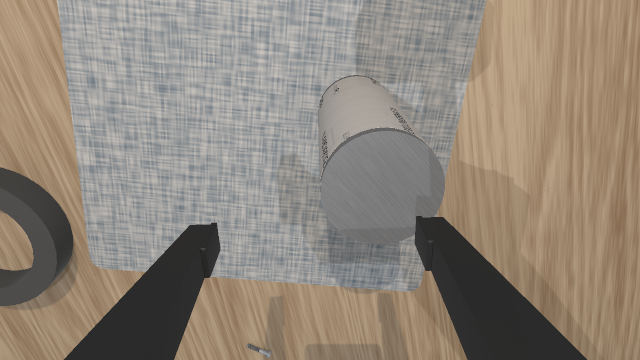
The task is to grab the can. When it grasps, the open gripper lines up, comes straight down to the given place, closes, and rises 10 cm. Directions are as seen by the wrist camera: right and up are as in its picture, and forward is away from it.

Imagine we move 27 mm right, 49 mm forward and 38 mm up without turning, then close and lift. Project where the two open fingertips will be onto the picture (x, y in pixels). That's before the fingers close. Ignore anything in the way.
(298, 142) and (447, 137)

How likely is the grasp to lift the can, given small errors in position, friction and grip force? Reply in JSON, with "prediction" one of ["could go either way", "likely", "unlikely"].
{"prediction": "likely"}
